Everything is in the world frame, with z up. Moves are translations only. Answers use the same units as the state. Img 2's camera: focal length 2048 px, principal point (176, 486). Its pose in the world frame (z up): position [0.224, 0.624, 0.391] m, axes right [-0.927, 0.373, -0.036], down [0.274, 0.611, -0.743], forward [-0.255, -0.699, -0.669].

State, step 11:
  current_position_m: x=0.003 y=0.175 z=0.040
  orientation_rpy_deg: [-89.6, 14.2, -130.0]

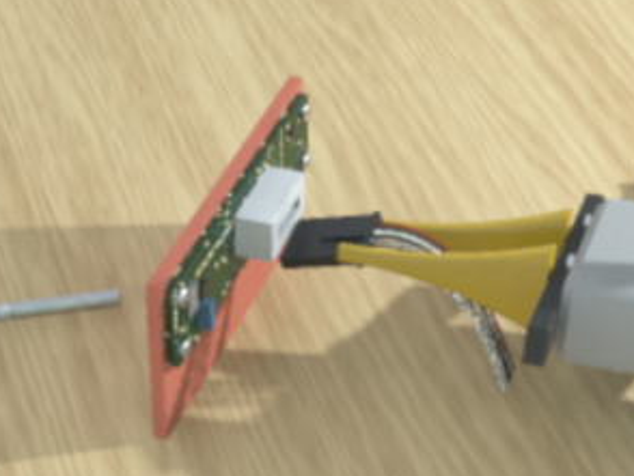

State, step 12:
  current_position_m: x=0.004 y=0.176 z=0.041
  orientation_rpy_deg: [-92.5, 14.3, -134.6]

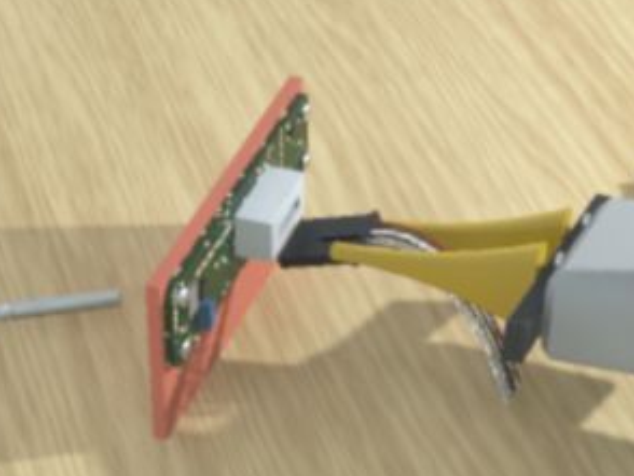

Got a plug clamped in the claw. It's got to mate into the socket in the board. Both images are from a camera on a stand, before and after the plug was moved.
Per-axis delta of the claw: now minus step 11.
x=0.001 y=0.001 z=0.001
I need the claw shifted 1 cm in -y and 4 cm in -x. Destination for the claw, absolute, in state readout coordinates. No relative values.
x=-0.036 y=0.166 z=0.041
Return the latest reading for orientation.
[-92.5, 14.3, -134.6]
